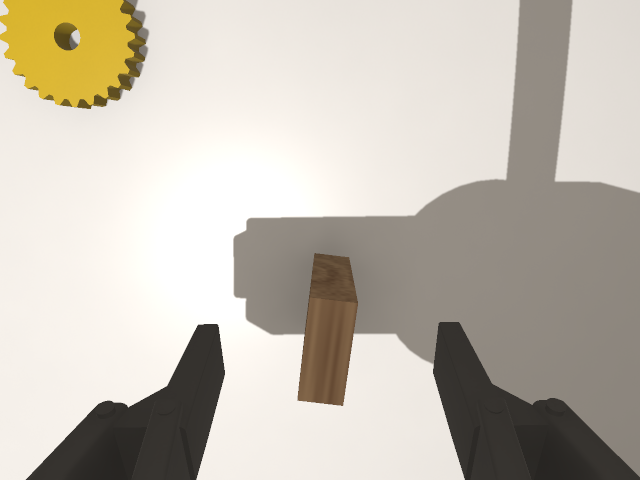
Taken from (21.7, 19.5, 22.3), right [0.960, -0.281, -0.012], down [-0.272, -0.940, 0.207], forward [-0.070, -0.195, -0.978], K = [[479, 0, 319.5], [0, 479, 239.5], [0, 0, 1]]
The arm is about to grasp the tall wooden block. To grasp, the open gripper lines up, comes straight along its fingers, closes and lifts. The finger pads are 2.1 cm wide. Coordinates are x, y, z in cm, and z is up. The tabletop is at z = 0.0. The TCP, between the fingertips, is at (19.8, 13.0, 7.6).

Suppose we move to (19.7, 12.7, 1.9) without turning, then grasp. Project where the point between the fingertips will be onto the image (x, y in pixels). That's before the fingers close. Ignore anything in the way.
(326, 302)

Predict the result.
It's held firmly, and lifts cleanly.

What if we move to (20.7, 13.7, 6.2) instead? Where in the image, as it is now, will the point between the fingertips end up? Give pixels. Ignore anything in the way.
(347, 309)

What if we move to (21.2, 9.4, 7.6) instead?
(396, 434)

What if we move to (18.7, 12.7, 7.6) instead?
(297, 367)

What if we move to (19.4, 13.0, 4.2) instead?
(316, 315)
